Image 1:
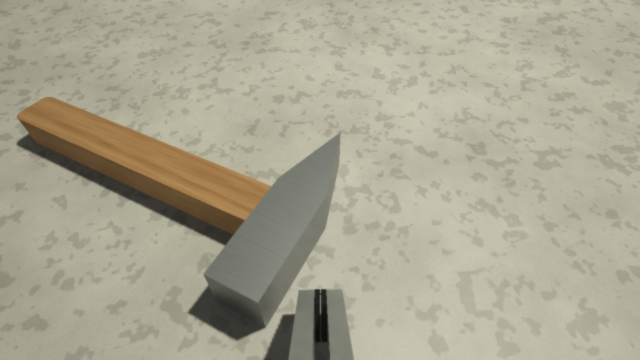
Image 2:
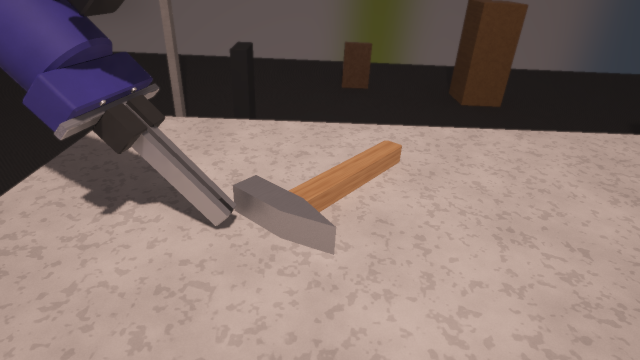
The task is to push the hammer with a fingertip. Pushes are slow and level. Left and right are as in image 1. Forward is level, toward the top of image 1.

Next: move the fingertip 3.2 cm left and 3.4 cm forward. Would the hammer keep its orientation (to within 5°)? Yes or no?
No

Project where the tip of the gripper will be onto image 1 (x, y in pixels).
(253, 237)
